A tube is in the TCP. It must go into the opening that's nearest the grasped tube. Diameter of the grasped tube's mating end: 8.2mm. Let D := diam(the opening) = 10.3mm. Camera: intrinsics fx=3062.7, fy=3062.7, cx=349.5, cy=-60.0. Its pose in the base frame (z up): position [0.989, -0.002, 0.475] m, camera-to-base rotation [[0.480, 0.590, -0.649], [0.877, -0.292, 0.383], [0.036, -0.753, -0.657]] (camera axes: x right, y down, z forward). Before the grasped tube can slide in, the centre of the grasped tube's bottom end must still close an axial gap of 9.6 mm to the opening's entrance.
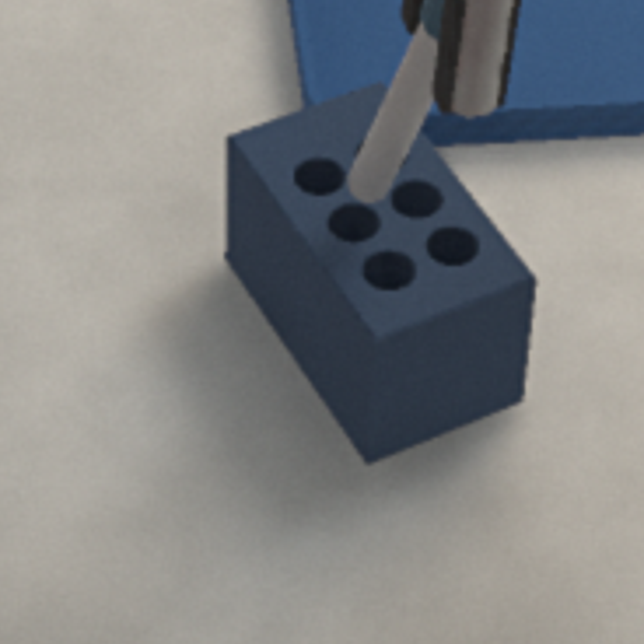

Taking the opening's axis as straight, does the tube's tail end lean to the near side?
yes

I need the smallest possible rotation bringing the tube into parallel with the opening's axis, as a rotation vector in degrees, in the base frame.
[2, -19, 0]

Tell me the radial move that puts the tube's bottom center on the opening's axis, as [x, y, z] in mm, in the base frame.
[-0.5, -2.3, 0.0]

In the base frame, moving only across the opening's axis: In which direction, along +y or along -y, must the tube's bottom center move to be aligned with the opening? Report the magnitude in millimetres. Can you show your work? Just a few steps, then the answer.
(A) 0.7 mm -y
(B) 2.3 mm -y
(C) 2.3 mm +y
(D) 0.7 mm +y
Move right ≈ -2.3 mm, along [0.52, 0.86, 0.00]
Move to the far side ≈ -0.7 mm, along [-0.86, 0.52, 0.00]
y: -2.3 × 0.86 + -0.7 × 0.52 = -2.3 mm
Answer: B

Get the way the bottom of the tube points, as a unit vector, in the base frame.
[-0.33, -0.03, -0.94]
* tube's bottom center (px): (367, 185)
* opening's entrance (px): (353, 222)
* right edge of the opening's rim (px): (379, 223)
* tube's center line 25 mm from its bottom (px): (397, 123)
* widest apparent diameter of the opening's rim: 52 px
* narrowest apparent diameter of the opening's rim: 38 px
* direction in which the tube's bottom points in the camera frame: [-0.22, 0.52, 0.82]
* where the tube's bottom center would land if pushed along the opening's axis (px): (365, 220)
